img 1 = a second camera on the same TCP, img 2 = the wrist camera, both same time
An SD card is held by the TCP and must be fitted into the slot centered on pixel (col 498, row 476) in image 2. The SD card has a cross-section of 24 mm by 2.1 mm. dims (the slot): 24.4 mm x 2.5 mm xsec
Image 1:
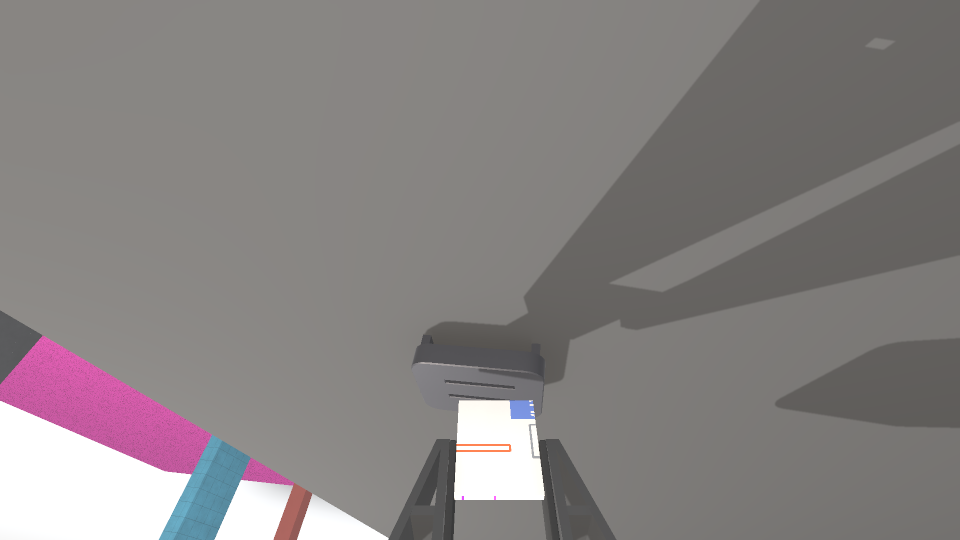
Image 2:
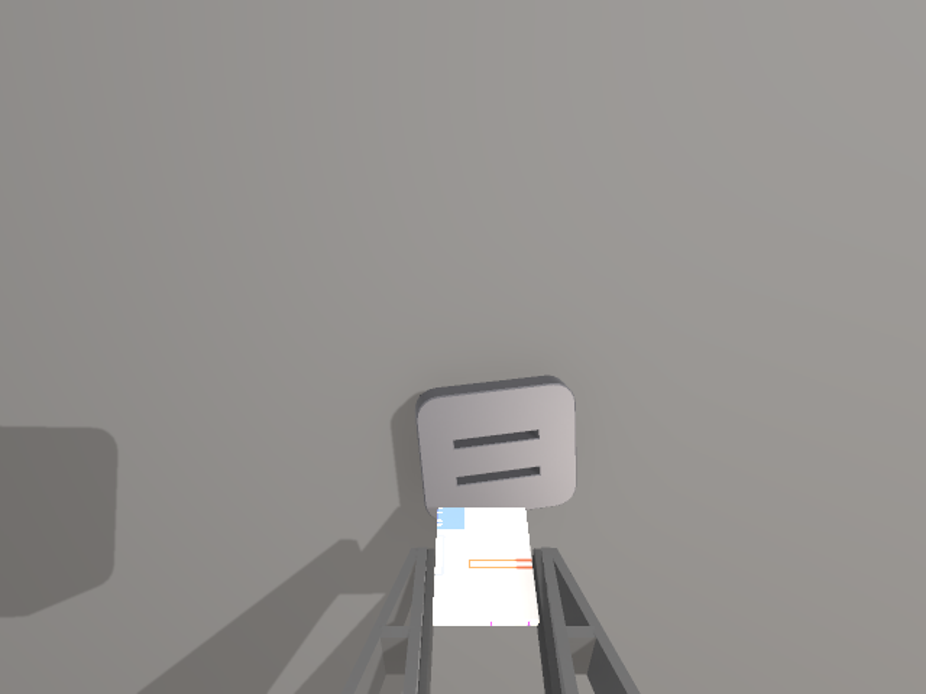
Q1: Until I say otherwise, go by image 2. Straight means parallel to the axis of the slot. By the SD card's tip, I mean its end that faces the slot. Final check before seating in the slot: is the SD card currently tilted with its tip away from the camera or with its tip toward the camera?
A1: It is tilted with its tip 15° toward the camera.
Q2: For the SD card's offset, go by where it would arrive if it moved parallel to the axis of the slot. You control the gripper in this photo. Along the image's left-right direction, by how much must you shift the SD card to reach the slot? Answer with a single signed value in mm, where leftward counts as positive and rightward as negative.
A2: -7.7 mm
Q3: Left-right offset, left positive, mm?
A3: 7.7 mm
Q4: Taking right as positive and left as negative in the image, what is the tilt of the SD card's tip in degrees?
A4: 12°
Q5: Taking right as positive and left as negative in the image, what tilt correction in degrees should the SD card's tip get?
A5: -12°
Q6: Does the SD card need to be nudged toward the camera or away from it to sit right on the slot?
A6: Toward it
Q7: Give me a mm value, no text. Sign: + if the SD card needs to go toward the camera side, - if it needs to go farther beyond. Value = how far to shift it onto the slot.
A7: 3.3
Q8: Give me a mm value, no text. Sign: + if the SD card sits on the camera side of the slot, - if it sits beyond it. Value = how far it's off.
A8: -3.3
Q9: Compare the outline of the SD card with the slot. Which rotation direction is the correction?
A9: Counterclockwise
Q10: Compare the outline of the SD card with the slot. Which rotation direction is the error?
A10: Clockwise
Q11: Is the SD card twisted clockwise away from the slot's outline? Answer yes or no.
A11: Yes
